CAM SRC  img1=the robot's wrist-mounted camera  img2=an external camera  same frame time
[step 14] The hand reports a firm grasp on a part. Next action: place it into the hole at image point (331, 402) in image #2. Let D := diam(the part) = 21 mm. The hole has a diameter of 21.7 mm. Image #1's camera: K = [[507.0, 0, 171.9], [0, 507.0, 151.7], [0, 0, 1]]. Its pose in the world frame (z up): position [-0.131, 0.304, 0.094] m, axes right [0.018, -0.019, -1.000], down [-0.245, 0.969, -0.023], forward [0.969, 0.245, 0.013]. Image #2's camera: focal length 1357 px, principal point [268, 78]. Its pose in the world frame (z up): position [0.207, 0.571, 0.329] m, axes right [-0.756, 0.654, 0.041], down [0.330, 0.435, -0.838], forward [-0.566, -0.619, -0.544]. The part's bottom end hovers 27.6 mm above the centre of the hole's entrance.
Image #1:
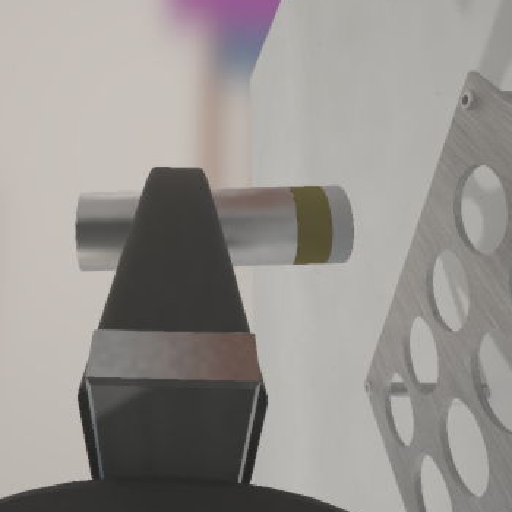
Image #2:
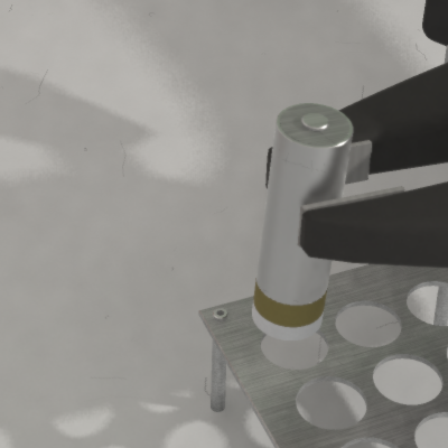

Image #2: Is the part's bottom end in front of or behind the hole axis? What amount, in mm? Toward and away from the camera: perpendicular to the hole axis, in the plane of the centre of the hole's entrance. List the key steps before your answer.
Image #2: tip at [286, 316], hole at [331, 402]
Image #1: tip at [340, 223], hole at [445, 289]
Let g be the gap along the axis, d the offset away from image #2's camera, and s the offset to the right in image #2
s ≈ -15.3 mm
In image #2 it looks 23.3 mm out along the axis: 0.69 g + 0.72 d + 0.02 s = 23.3
In image #1 it looks 23.8 mm out along the axis: 0.89 g - 0.44 d - 0.12 s = 23.8
Solving: g = 27.7 mm, d = 6.2 mm
=> 6.2 mm behind
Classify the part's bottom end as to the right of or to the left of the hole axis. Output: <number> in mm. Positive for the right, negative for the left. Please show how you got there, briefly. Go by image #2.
Tip at [286, 316], hole at [331, 402]
Gap along the axis ≈ 27.6 mm
Pushed straight in, it lands at [282, 383]
Its miss has a component of 50.3 px to the left
Scale that way ≈ 3.28 px/mm
Offset = 50.3 / 3.28 = 15.3 mm
=> -15.3
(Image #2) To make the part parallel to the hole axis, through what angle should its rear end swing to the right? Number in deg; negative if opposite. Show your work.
Tip at [286, 316]
50 mm back along its center line: [306, 183]
If it were straight, that would be at [295, 182]
The difference has a component of 10.7 px to the right
At about 3.61 px/mm, that's 10.7 / 3.61 = 3.0 mm
Its rear end leans asin(3.0 / 50) = 3° that way, so its tip points to the left
=> -3
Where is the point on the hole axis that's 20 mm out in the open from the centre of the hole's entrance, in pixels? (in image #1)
[370, 287]
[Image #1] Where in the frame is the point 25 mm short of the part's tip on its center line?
[248, 226]
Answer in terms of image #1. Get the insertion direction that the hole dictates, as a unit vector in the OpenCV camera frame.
[1.00, 0.02, -0.01]
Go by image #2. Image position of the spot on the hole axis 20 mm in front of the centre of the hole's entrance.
[335, 354]
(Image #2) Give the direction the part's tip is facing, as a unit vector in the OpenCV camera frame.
[-0.10, 0.83, 0.54]
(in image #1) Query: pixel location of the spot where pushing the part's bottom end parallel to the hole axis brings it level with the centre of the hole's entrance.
[442, 226]
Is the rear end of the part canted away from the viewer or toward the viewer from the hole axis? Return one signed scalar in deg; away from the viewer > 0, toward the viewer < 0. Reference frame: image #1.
-1
